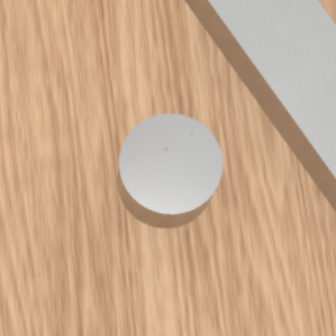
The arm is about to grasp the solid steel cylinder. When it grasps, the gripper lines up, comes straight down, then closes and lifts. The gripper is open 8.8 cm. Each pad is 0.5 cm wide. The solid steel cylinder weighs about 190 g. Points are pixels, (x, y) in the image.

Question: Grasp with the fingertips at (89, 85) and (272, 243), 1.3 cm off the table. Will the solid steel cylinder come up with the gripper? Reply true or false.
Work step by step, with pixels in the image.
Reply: Way in: clear.
The fingers overlap it by 1.1 cm from their tips.
Width at the pads: 3.5 cm
Once gripped, the pads press on it head-on.
Weight: about 190 g
Center of mass: (168, 172), 0.5 cm horizontally from the middle of where it's gripped
The pads can hold that.
Answer: true
